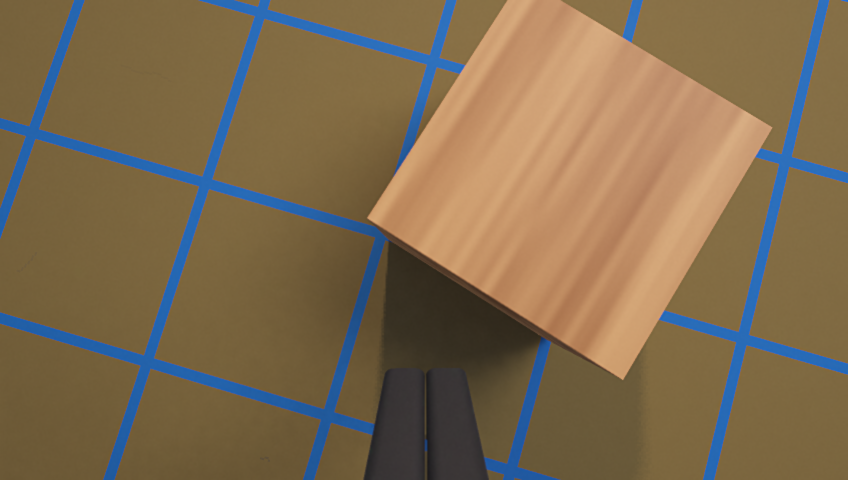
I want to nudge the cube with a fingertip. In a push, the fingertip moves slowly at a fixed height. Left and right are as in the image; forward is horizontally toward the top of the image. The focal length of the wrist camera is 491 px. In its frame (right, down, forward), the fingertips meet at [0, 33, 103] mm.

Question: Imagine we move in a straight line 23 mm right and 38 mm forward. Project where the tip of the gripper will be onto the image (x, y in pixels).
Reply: [533, 221]

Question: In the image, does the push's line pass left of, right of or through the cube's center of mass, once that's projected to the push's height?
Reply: Through it

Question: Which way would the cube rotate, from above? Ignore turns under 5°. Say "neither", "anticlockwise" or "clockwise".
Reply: neither
